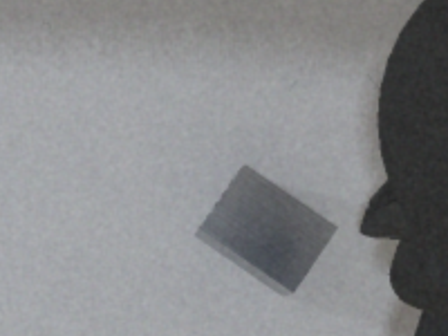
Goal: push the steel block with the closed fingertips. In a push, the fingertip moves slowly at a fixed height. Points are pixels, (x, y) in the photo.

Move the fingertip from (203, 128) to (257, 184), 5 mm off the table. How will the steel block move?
It slides, and turns clockwise by about 10° (seen from above).
